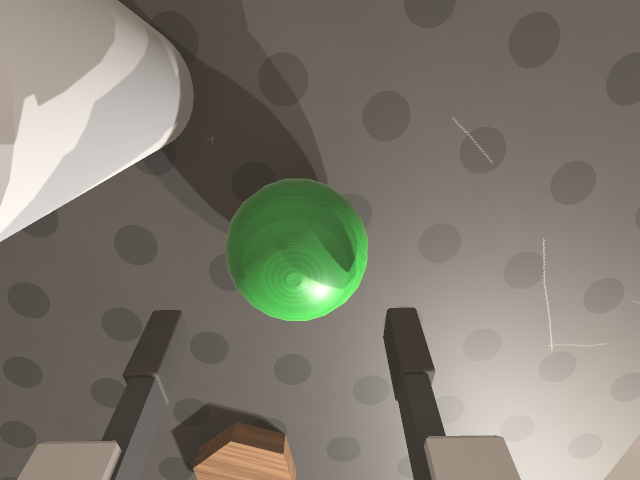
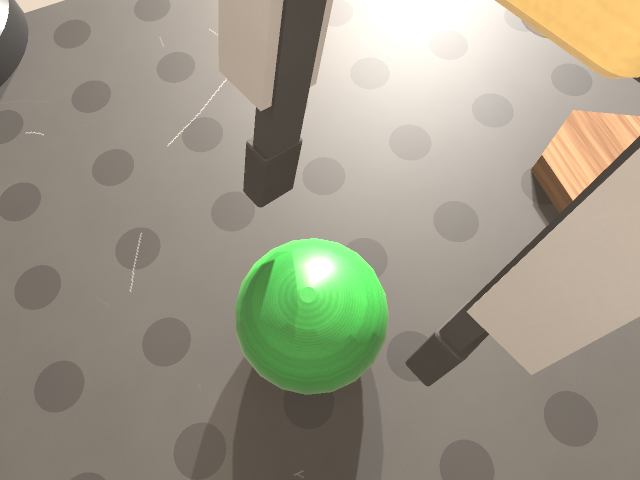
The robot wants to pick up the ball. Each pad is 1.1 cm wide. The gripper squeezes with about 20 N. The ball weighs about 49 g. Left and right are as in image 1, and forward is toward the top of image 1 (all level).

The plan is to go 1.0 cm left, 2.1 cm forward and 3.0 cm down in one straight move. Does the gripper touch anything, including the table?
Yes
